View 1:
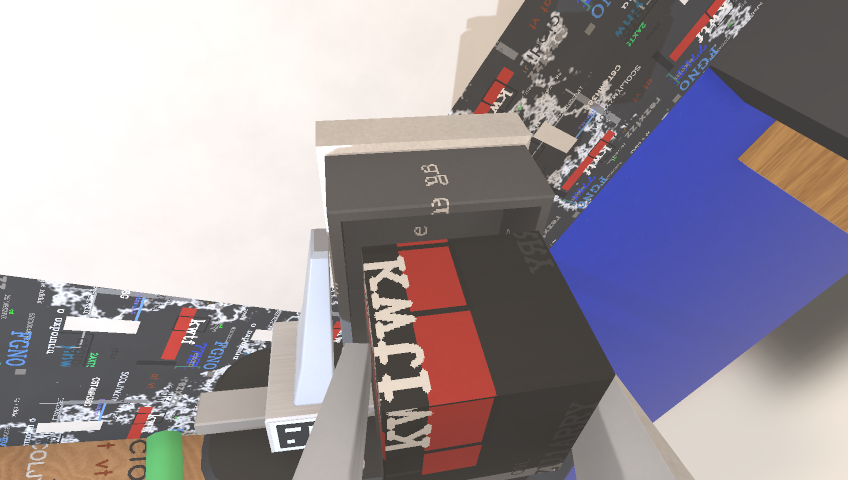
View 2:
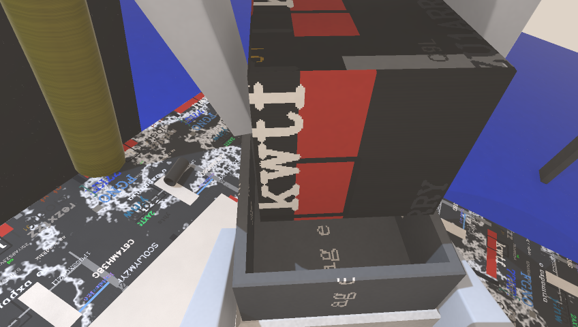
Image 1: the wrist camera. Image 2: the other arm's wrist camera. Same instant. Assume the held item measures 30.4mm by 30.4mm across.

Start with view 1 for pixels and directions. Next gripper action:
Move the held item 3 mm away from the camera. Then push it straight in.
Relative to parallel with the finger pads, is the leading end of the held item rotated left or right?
left
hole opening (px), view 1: (438, 282)
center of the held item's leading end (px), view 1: (445, 296)
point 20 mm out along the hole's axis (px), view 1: (460, 368)
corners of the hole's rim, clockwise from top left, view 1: (340, 221), (541, 206), (508, 326), (353, 344)
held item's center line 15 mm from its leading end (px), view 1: (464, 364)
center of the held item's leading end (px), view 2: (334, 157)
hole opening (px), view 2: (333, 187)
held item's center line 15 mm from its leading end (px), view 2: (344, 96)
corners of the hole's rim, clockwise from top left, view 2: (250, 135), (392, 130), (450, 262), (245, 273)
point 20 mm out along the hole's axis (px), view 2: (345, 112)
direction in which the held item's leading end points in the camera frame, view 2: [-0.01, 0.69, 0.72]
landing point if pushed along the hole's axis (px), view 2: (331, 177)
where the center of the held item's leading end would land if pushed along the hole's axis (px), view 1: (439, 272)
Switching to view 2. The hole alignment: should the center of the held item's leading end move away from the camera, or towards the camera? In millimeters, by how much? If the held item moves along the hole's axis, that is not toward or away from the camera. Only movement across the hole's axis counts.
3 mm towards
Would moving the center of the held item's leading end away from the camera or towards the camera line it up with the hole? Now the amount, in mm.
3 mm towards
